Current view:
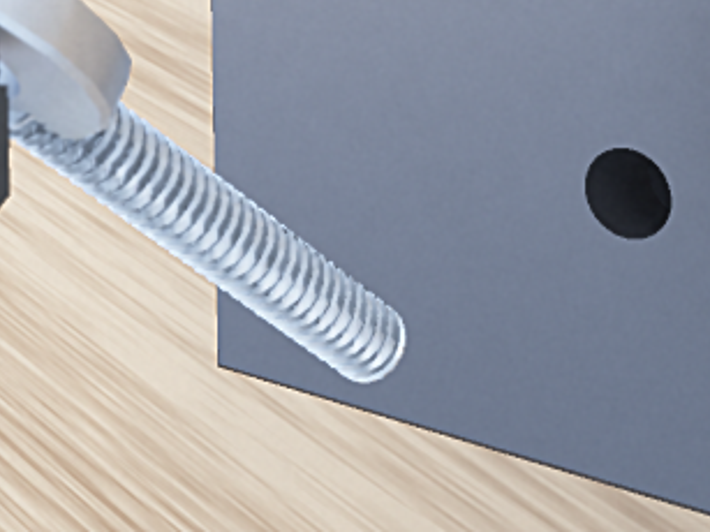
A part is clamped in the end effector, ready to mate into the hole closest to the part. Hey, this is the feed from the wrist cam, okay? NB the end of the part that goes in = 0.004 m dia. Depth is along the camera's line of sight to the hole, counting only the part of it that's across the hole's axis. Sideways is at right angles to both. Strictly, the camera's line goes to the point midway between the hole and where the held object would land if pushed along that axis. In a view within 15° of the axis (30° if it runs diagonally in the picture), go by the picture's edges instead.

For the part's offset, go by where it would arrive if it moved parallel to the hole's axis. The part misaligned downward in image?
Yes

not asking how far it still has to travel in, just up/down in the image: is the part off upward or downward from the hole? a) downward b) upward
a

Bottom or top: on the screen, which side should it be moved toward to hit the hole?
top

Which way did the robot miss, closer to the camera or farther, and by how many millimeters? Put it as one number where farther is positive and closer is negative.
+2 mm

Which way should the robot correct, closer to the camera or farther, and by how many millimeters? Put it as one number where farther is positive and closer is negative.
-2 mm

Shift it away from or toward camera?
Toward

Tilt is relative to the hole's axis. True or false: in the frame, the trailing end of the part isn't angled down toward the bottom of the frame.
True

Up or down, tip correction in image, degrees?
Up 33°

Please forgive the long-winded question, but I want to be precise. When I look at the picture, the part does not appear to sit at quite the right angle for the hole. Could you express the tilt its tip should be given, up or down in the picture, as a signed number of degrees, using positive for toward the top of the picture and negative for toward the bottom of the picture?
+33°
